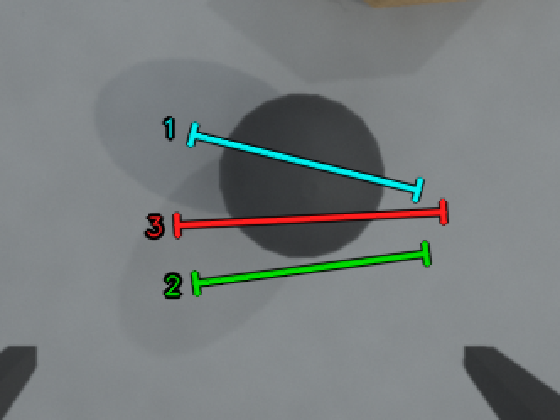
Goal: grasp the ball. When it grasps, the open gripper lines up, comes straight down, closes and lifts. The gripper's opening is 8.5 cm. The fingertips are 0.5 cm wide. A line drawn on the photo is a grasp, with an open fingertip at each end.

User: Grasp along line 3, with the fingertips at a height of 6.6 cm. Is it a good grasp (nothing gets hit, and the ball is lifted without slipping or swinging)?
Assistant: No.
